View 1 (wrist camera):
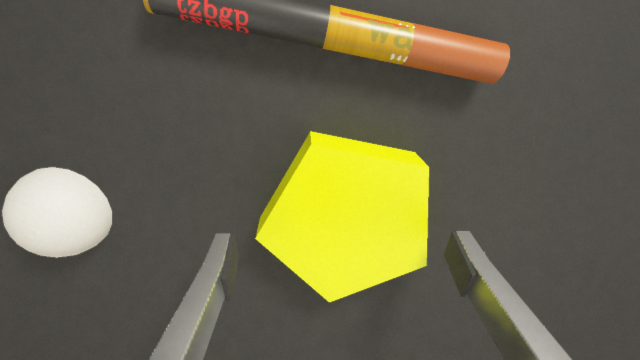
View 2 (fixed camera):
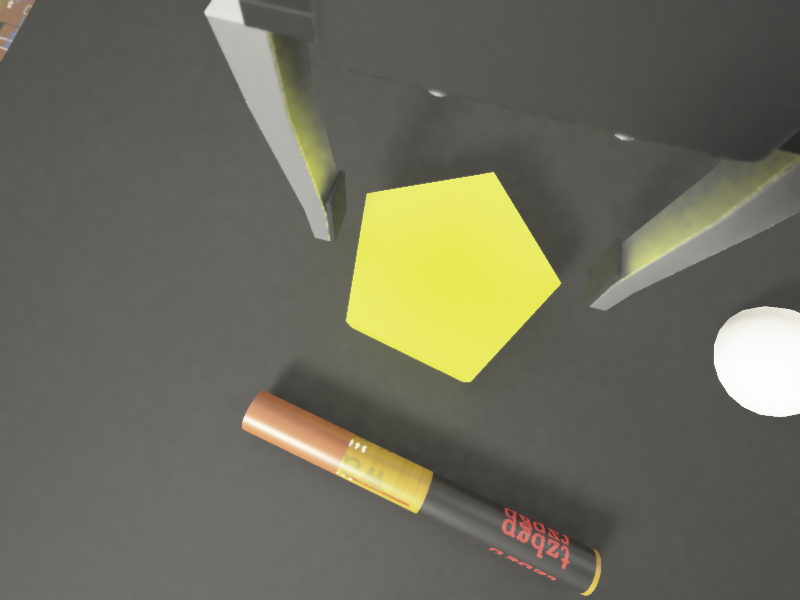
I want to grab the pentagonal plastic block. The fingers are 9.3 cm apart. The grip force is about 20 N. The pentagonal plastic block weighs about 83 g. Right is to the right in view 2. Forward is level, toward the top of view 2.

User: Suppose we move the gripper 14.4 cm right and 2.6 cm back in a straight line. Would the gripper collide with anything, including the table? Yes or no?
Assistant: No
